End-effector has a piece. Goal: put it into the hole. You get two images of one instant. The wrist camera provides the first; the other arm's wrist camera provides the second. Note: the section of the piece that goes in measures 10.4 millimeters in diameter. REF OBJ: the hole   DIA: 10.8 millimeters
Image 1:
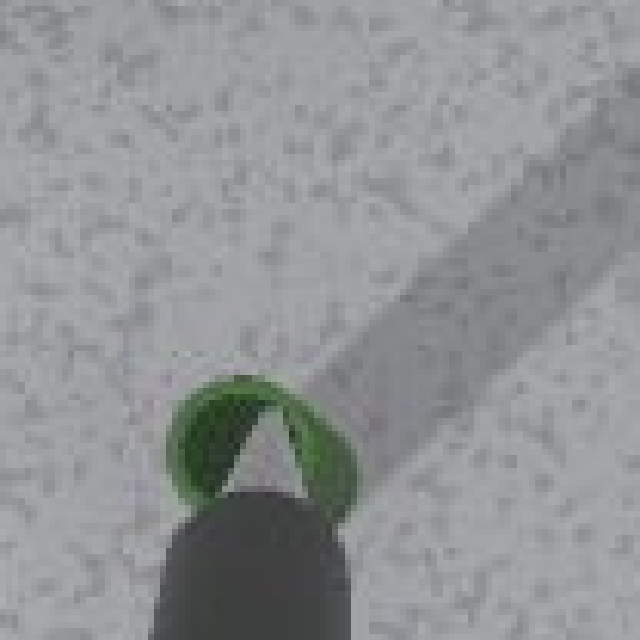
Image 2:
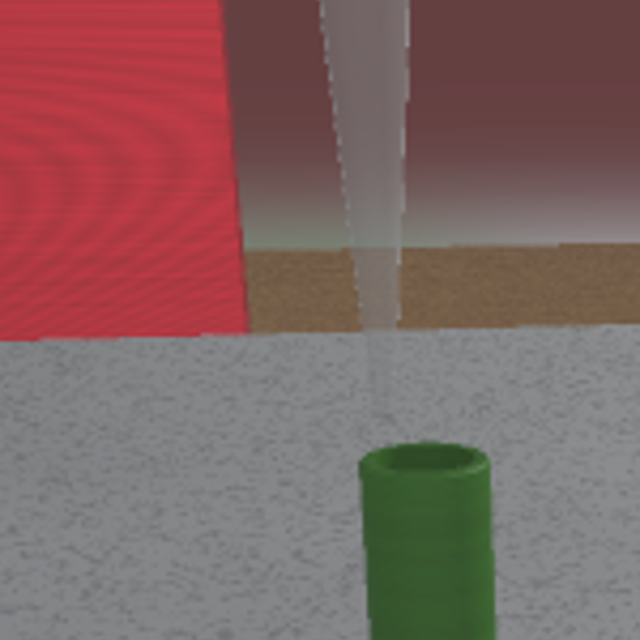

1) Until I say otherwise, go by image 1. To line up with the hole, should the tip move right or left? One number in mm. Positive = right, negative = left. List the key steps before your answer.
Tip at [271, 419], hole at [240, 451]
Gap along the axis ≈ 5.1 mm
Pushed straight in, it lands at [277, 423]
Its miss has a component of 37.3 px right
Scale that way ≈ 10.94 px/mm
Offset = 37.3 / 10.94 = 3.4 mm
Answer: -3.4
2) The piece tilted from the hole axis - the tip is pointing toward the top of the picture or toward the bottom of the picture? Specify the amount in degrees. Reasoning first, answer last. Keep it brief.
Tip at [271, 419]
50 mm back along its center line: [255, 580]
If it were straight, that would be at [201, 371]
The difference has a component of 207.5 px toward the bottom of the picture
At about 13.7 px/mm, that's 207.5 / 13.7 = 15.1 mm
Its back end leans asin(15.1 / 50) = 18° that way, so its tip points toward the top of the picture
Answer: Up, 18°
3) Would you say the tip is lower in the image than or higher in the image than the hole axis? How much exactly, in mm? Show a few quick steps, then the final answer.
Tip at [271, 419], hole at [240, 451]
Gap along the axis ≈ 5.1 mm
Pushed straight in, it lands at [277, 423]
Its miss has a component of 27.8 px toward the top of the picture
Scale that way ≈ 10.99 px/mm
Offset = 27.8 / 10.99 = 2.5 mm
Answer: Higher, 2.5 mm
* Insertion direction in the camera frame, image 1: [0.05, 0.12, 0.99]
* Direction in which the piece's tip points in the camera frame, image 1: [-0.03, -0.18, 0.98]
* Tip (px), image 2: [384, 415]
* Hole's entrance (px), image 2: [424, 458]
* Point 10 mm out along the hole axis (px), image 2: [420, 363]
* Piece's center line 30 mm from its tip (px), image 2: [370, 115]
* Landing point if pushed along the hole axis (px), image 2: [386, 463]
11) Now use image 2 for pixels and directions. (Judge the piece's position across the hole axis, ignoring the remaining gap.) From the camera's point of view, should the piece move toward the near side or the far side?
Toward the far side.
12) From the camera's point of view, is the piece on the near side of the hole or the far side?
The near side.
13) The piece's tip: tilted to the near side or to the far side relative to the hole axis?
Near side
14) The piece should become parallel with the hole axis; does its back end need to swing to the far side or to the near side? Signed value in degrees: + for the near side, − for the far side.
+18
